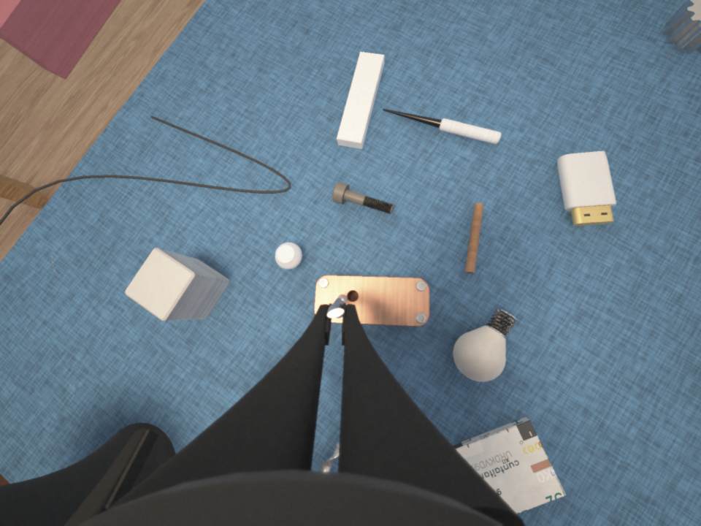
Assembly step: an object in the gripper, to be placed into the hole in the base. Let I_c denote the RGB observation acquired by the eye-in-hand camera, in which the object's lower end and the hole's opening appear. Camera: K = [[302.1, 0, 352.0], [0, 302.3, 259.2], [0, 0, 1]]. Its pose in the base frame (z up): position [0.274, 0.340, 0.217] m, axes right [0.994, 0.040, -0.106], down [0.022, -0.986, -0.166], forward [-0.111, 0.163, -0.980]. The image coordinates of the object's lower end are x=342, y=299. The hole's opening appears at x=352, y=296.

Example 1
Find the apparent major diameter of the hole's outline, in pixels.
11 px
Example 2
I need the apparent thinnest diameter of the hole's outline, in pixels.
11 px
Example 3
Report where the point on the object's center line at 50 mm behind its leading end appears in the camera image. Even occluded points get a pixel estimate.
x=338, y=306
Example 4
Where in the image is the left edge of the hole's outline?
x=347, y=296
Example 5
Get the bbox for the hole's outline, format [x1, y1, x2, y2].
[347, 290, 358, 301]
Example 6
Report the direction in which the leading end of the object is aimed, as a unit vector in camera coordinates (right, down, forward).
[0.00, 0.06, 1.00]
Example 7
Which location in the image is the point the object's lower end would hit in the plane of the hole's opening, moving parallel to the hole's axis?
x=343, y=299
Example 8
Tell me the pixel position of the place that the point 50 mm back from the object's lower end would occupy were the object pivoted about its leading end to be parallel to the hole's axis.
x=327, y=295
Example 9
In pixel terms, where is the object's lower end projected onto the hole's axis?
x=352, y=295
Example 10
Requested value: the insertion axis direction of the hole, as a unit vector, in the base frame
[0.00, 0.00, -1.00]
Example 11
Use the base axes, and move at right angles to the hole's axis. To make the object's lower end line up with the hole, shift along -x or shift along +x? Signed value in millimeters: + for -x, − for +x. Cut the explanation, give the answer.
-6
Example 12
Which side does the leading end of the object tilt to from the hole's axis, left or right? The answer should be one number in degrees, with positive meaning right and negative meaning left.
-6
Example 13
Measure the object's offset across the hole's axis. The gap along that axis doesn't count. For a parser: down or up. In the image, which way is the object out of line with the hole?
down
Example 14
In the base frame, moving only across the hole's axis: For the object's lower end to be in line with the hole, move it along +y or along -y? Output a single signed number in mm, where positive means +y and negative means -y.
2
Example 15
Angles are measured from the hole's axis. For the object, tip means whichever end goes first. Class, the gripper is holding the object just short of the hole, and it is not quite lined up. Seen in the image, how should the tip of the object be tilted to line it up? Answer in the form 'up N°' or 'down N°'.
down 6°
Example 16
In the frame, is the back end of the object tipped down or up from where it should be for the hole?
down
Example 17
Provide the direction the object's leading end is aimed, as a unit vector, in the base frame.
[-0.11, 0.10, -0.99]
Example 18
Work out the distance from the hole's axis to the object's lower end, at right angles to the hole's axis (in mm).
7 mm
